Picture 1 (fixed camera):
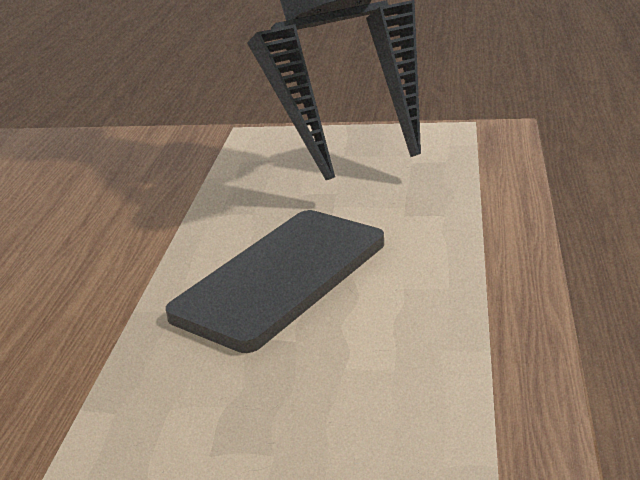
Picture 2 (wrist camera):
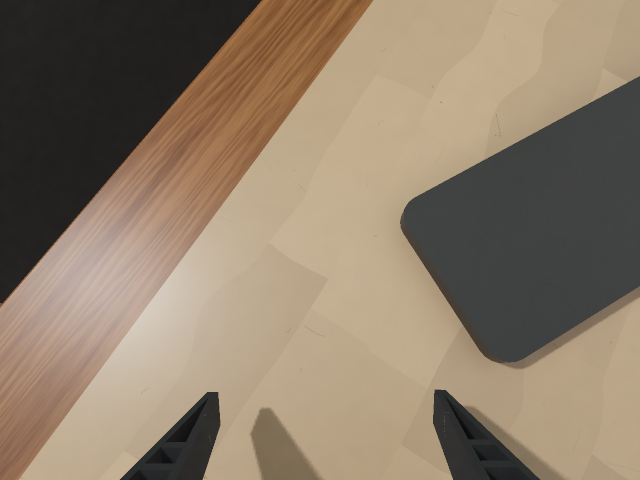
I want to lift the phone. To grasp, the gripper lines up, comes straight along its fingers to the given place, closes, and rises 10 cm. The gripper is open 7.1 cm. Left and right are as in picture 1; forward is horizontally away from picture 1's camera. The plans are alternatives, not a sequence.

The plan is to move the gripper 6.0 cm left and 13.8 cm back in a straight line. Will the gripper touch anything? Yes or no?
No

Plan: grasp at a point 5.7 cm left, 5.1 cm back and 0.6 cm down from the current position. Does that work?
No

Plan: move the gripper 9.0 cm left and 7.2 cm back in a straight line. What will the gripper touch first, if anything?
Nothing

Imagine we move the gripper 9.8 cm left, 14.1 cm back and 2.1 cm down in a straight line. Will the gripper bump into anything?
Yes.
